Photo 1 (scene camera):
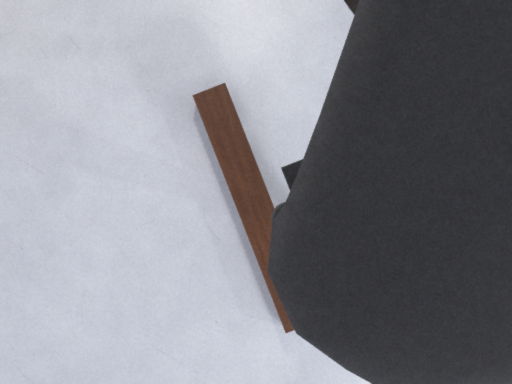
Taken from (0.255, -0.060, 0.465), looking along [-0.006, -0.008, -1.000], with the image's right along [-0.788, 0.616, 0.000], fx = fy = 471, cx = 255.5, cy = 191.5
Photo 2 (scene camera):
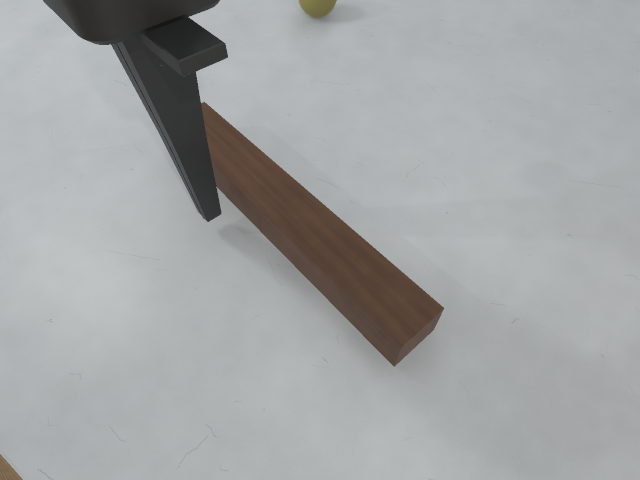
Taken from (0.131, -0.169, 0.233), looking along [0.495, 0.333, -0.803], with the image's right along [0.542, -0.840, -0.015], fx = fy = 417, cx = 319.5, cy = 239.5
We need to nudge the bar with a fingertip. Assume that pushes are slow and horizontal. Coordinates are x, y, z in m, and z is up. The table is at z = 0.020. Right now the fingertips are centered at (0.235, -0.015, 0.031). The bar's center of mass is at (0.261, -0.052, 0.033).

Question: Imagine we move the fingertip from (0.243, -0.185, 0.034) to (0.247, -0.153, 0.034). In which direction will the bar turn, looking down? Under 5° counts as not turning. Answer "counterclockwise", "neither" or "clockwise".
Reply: neither
